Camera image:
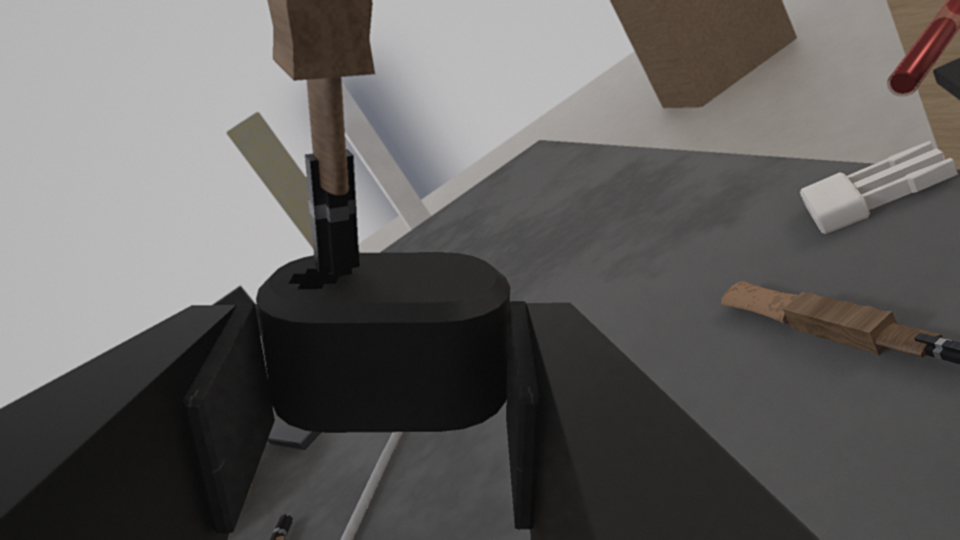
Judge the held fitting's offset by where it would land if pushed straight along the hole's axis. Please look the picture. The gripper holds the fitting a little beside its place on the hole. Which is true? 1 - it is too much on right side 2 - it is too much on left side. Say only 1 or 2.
1
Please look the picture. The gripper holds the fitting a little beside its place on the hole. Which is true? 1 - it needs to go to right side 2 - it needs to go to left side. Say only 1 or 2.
2
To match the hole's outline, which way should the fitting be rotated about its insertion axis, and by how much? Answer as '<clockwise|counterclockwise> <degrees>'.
clockwise 26
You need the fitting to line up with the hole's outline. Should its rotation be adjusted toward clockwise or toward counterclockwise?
It should be adjusted toward clockwise.
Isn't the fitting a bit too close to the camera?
No
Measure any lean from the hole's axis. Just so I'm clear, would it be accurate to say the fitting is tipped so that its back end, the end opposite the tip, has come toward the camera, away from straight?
Yes
